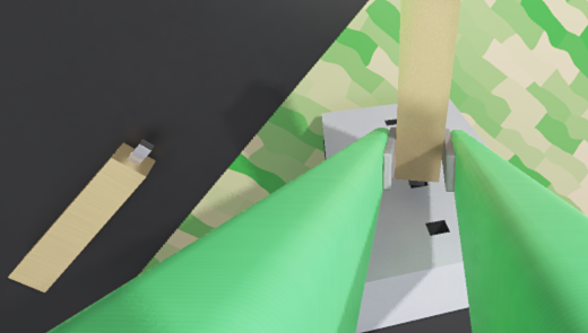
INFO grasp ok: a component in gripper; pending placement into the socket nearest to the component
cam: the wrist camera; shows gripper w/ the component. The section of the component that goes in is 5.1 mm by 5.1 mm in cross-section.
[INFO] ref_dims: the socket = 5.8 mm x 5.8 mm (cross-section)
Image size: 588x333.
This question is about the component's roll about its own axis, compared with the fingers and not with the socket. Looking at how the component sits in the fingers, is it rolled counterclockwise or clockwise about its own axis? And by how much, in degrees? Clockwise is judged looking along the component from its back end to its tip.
Unclear from this view: probably between 21° clockwise and 11° counterclockwise. I'd look again from closer, or from another side.

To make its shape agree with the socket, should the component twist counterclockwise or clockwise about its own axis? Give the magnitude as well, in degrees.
Hard to tell from this view: somewhere between 5° counterclockwise and 37° counterclockwise. A closer look or another angle would help.

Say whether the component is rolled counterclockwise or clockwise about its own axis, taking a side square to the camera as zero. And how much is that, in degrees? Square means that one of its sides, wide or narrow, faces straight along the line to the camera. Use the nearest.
Hard to tell from this view: probably between 21° clockwise and 11° counterclockwise. A closer look or another angle would help.

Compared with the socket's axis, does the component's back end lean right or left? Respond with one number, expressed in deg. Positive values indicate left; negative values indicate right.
-5

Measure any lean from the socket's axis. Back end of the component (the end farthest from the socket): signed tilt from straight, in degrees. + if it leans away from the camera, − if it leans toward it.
-18°

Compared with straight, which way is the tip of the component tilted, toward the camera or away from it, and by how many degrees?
Away from the camera, 18°

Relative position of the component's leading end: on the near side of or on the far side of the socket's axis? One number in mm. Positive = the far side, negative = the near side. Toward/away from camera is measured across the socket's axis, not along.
0

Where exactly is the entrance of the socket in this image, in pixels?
(418, 182)

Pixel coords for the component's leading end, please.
(416, 179)

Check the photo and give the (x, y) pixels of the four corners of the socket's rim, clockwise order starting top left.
(407, 179), (424, 176), (428, 185), (411, 188)

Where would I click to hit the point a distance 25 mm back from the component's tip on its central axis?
(421, 123)

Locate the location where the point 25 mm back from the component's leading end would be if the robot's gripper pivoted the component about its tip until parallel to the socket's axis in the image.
(413, 109)

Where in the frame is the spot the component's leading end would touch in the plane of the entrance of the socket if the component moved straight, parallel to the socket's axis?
(417, 182)
